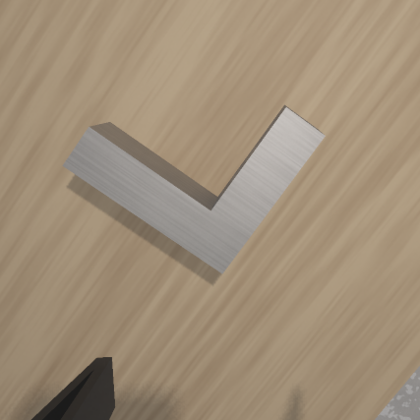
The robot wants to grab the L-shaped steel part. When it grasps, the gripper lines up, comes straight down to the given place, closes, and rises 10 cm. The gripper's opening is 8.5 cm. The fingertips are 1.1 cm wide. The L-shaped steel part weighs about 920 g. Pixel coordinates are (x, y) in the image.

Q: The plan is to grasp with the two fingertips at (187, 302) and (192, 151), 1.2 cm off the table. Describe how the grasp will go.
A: It swings in the fingers, since they grip too far from its center of mass.
